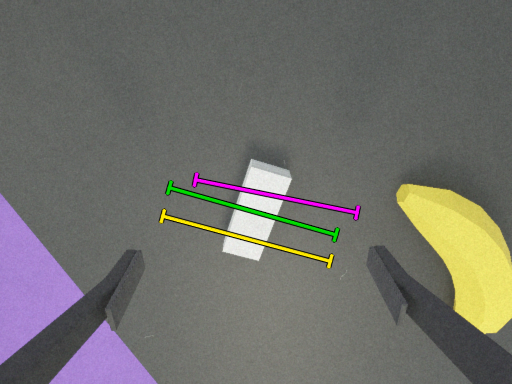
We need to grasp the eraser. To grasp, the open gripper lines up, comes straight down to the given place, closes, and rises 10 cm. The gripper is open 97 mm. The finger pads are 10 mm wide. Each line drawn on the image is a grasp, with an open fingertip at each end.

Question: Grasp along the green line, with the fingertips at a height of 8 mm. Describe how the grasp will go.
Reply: It's held firmly, and lifts cleanly.
